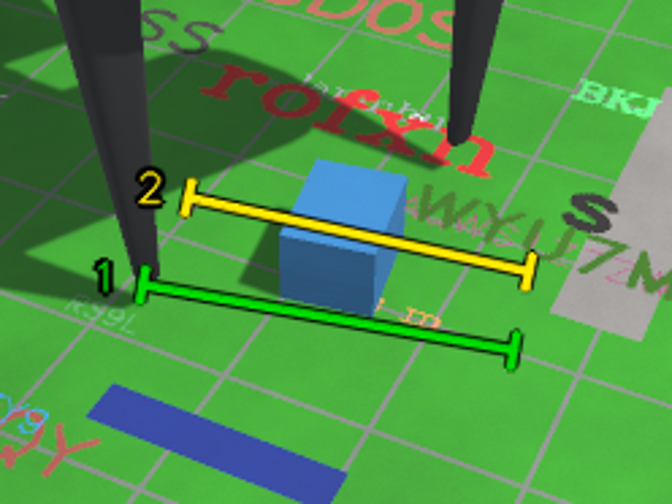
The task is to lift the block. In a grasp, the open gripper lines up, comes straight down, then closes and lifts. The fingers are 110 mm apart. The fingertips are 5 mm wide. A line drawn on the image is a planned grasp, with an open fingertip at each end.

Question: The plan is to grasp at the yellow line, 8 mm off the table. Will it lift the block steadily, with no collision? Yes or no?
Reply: Yes
